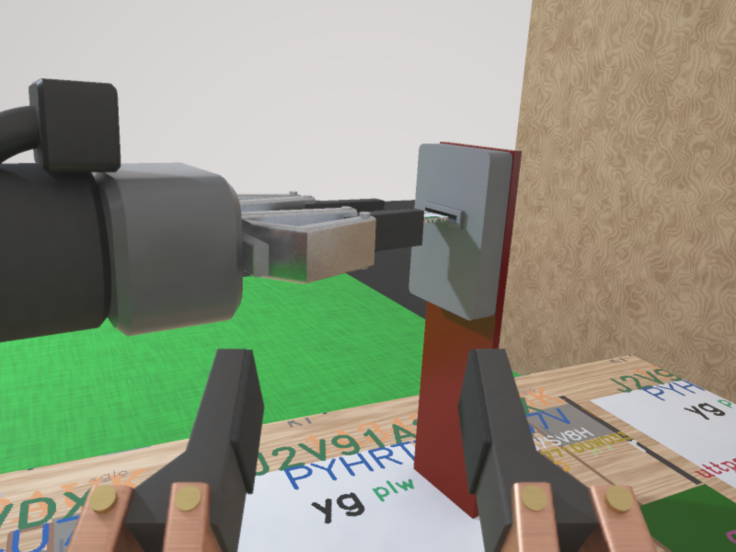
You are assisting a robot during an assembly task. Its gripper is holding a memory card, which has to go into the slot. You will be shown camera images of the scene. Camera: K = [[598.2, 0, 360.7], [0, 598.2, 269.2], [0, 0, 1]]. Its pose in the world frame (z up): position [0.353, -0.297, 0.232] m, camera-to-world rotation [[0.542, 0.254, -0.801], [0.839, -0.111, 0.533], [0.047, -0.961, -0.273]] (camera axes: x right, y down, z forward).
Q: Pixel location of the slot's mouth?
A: (440,214)

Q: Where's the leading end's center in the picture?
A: (433,215)

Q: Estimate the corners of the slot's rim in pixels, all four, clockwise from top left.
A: (425,207), (456,215), (456,222), (424,213)

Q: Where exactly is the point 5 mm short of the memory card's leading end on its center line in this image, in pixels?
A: (425,215)

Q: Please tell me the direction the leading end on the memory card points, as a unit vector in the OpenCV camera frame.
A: [0.84, -0.11, 0.54]

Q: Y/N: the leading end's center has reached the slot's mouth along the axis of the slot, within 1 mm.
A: No

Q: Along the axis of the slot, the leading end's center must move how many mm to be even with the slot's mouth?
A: 3.3 mm

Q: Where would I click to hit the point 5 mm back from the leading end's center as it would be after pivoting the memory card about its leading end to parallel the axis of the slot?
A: (425,215)

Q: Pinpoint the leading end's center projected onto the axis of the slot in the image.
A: (435,215)

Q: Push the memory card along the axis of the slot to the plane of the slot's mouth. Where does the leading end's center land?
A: (438,214)

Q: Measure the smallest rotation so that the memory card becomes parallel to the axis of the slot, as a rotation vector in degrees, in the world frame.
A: [0, 0, 0]

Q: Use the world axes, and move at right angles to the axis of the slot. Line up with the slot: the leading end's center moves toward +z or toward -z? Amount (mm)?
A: 0.2 mm +z

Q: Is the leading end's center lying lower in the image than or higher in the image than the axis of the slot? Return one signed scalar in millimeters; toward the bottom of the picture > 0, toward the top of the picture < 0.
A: -0.2

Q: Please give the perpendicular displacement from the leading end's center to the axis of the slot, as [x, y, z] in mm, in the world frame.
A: [1.7, 0.0, 0.2]

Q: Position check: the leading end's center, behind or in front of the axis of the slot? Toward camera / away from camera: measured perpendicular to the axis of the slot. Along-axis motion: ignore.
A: Behind

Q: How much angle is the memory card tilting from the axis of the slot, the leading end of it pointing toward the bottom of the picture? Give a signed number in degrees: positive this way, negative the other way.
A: 0
